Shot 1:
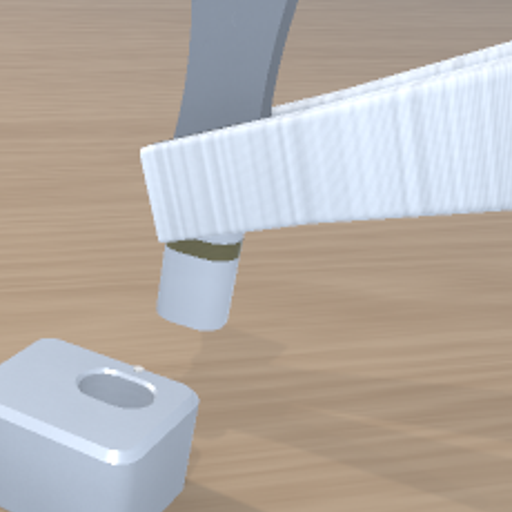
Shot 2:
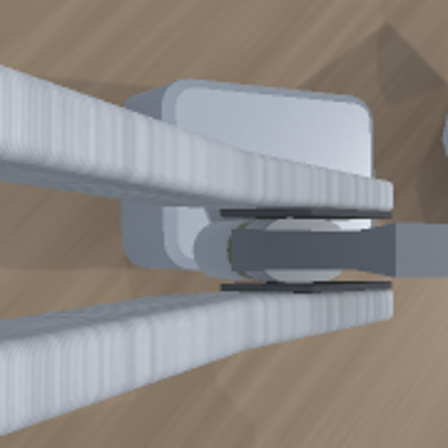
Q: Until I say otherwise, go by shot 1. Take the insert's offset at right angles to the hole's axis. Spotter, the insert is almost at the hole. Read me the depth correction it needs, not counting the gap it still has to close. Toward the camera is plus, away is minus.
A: +3 mm
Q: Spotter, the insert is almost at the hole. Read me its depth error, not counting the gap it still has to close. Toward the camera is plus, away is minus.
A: -3 mm
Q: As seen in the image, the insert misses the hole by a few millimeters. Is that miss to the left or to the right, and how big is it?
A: To the right, 12 mm
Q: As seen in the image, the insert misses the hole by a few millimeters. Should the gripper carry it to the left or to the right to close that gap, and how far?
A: To the left, 12 mm
